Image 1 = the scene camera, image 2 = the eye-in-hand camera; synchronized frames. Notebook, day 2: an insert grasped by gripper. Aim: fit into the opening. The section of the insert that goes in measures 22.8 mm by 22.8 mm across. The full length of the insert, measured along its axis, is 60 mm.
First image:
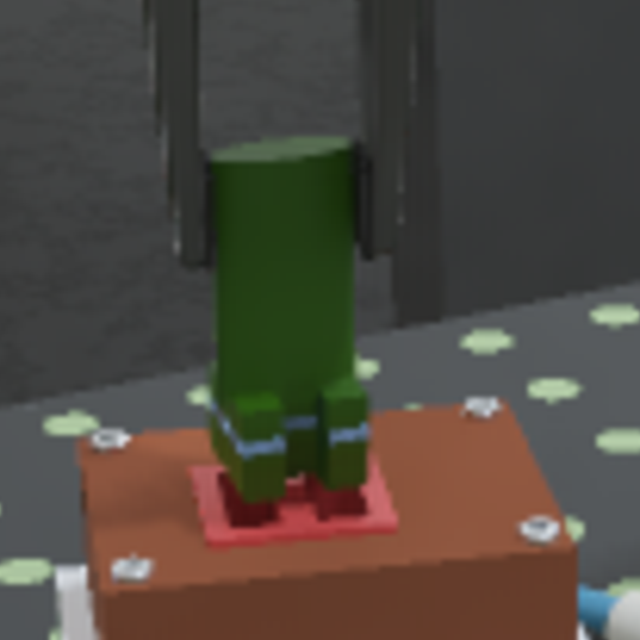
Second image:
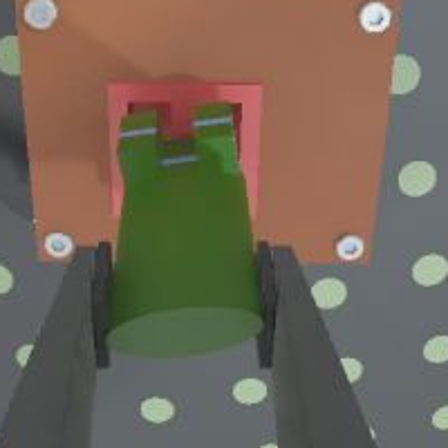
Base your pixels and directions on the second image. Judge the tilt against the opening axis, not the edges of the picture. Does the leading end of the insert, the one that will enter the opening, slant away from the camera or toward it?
toward
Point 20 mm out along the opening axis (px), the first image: (287,389)
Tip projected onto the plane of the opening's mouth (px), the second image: (184,144)

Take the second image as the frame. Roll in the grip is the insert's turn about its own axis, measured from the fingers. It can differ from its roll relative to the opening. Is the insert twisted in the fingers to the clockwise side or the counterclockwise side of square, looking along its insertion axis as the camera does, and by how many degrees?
the counterclockwise side, 9.2 degrees

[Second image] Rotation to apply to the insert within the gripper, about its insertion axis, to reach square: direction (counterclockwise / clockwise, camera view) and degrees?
clockwise, 9.2°
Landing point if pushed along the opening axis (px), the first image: (290,489)
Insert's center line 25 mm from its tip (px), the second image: (183,214)
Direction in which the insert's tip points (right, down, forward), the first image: [0.01, 0.94, 0.35]
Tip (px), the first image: (289,468)

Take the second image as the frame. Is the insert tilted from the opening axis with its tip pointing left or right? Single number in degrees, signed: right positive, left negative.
-1.0
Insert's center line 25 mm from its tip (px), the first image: (286,338)

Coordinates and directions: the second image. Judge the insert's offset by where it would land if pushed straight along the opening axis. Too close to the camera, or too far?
Too close.
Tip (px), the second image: (183,152)
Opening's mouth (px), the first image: (292,494)
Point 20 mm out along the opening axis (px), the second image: (183,196)

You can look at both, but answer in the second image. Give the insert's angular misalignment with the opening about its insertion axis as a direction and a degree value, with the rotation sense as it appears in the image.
anticlockwise 9.3 deg

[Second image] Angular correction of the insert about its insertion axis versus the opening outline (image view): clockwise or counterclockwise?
clockwise
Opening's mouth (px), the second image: (184,153)

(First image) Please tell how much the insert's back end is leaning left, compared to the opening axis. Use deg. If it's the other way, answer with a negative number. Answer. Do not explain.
-1.1
